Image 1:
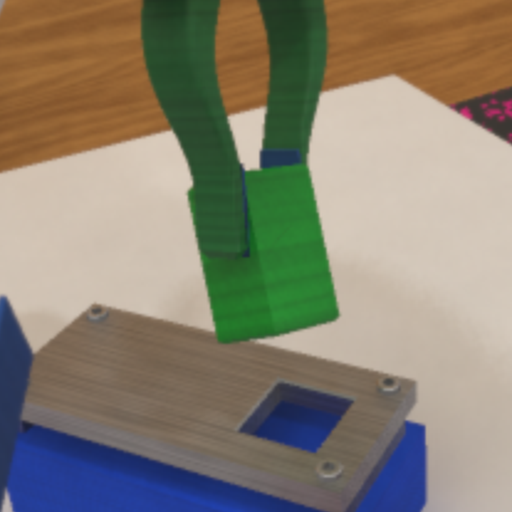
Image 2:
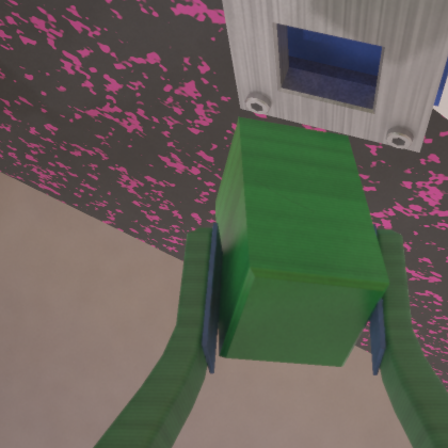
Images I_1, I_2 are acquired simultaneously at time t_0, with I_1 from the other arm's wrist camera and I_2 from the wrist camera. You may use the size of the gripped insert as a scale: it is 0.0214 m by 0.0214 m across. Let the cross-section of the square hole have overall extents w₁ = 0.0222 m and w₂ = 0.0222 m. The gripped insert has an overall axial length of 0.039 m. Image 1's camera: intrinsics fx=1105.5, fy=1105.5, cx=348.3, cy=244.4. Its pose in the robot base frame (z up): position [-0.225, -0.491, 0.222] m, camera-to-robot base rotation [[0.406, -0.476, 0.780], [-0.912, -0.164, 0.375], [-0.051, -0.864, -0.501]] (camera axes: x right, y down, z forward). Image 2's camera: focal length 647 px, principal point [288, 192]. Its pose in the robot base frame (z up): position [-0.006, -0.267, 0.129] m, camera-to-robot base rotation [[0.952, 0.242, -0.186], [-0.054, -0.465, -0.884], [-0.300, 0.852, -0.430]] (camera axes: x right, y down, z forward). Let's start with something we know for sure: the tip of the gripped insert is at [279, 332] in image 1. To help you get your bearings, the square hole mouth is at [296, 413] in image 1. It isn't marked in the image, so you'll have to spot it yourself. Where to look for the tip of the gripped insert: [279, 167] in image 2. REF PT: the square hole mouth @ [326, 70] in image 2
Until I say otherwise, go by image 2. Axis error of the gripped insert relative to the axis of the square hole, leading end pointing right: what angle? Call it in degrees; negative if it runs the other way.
-18
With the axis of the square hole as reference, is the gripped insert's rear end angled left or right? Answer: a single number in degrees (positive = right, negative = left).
18
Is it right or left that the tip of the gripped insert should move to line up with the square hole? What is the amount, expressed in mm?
Right, 2.5 mm
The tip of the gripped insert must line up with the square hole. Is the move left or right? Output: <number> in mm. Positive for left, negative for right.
-2.5
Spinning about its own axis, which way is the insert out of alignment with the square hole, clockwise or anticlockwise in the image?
It's out clockwise.
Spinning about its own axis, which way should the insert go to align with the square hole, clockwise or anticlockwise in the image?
It should go anticlockwise.
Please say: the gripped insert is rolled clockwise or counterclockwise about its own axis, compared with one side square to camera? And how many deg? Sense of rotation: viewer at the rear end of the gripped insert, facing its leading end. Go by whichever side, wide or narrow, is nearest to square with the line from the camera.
Clockwise, 21°
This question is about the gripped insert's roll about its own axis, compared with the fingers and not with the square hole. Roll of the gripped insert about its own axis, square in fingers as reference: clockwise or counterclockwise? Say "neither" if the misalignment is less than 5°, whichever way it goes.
Clockwise
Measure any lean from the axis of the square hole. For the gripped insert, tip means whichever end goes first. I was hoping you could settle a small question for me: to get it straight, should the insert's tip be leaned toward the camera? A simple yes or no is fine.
Yes
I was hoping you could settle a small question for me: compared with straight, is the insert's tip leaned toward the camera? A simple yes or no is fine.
No
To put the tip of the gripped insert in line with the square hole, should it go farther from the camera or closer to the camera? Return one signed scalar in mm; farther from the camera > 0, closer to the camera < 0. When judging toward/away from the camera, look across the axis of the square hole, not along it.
0.6
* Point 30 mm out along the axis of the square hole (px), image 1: [287, 316]
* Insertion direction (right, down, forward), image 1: [0.05, 0.86, 0.50]
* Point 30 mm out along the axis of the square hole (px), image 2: [285, 188]
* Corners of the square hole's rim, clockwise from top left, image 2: [275, 25], [381, 48], [372, 111], [280, 90]
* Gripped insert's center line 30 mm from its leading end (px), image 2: [295, 281]
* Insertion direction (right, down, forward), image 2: [0.30, -0.85, 0.43]
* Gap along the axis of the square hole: 26.4 mm
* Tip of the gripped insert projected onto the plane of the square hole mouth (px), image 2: [316, 65]
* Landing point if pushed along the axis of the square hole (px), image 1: [288, 418]
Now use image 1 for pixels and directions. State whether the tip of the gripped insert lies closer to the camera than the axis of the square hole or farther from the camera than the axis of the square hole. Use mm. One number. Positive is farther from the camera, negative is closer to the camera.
-1.4
